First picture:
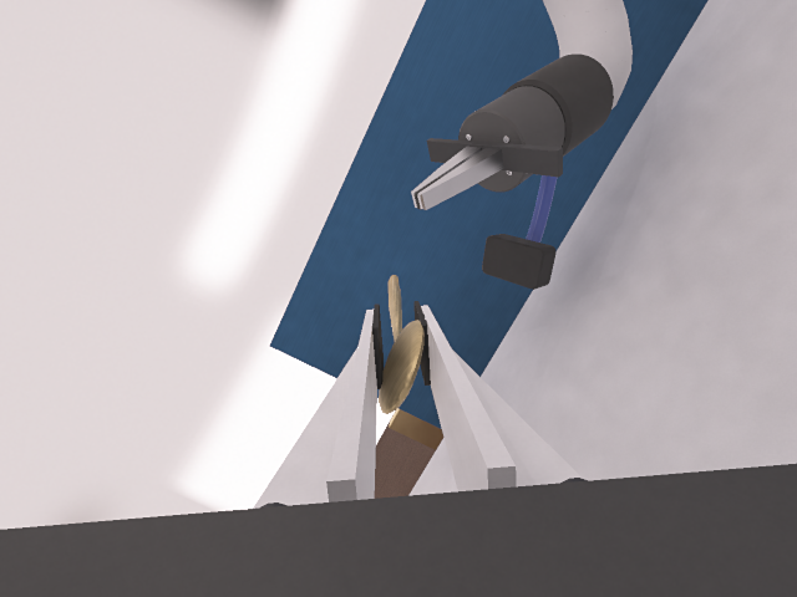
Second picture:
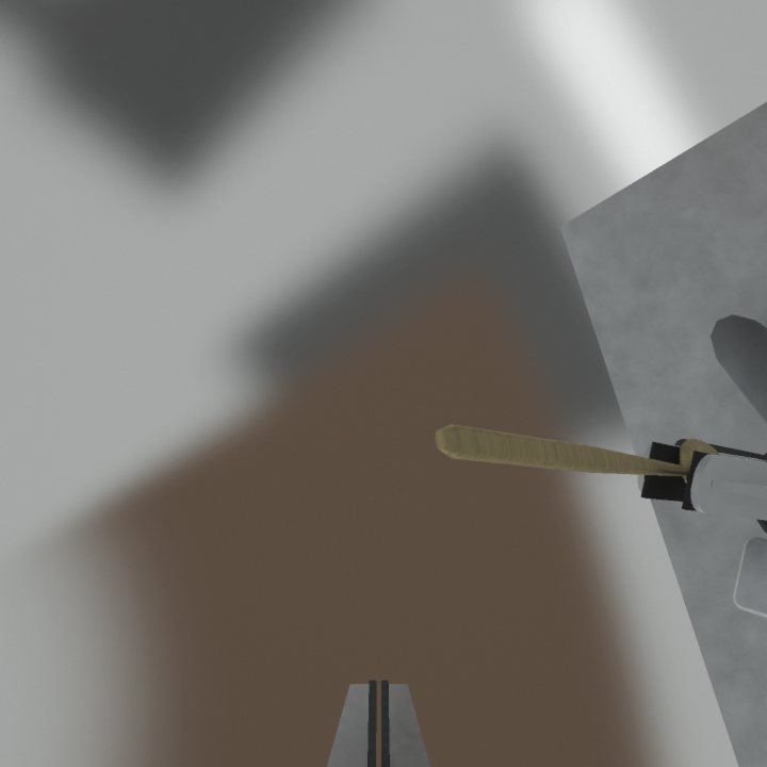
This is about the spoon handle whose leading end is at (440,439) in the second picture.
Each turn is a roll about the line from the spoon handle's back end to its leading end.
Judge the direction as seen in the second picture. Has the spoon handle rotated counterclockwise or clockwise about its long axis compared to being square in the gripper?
Counterclockwise
